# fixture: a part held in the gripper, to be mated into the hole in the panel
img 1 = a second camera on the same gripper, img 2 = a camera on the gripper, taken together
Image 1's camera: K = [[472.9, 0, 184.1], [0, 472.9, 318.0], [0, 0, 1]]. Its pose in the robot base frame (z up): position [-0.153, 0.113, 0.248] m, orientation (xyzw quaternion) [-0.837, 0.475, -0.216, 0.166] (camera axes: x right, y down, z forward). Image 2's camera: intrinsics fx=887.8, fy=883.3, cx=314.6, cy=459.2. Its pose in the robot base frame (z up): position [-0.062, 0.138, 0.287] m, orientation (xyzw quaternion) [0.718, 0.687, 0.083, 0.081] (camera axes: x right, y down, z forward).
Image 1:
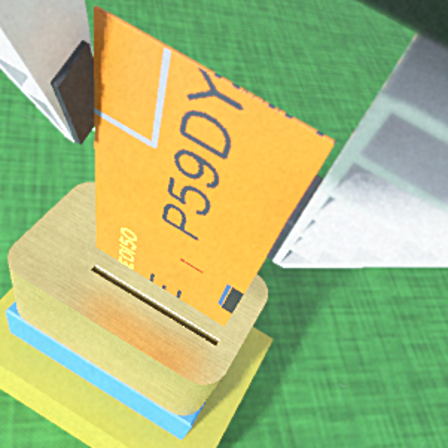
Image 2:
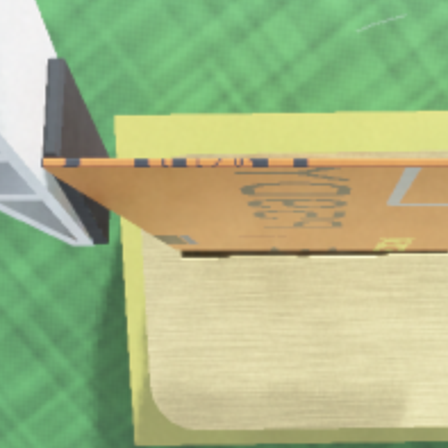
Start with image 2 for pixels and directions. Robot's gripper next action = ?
Tilt the part's tail end 5 degrees down in the image, pivoting on its tip. Then push it straight in.

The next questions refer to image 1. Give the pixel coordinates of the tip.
[159, 285]

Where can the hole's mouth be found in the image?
[154, 304]

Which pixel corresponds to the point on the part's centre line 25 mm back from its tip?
[169, 246]

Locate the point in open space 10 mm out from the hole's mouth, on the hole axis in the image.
[158, 290]

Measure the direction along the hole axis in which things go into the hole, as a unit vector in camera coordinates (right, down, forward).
[-0.20, 0.48, 0.85]

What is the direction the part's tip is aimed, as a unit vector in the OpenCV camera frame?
[-0.16, 0.41, 0.90]

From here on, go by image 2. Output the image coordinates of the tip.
[315, 247]

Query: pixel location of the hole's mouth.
[314, 249]

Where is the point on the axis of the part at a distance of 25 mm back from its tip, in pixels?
[315, 233]

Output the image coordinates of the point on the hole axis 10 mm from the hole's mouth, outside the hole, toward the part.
[314, 249]

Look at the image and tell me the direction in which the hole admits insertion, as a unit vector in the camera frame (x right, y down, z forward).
[-0.01, -0.23, 0.97]

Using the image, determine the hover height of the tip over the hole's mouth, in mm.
13.7

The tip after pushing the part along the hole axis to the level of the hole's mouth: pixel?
[314, 248]

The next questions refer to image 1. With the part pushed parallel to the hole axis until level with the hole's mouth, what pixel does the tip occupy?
[154, 305]
